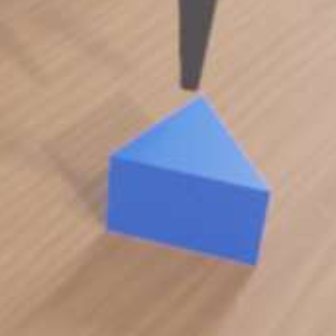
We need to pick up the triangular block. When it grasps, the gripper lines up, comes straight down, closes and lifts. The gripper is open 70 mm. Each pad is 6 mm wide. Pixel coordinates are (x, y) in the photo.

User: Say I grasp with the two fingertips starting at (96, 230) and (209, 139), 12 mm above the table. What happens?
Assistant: It's held firmly, and lifts cleanly.
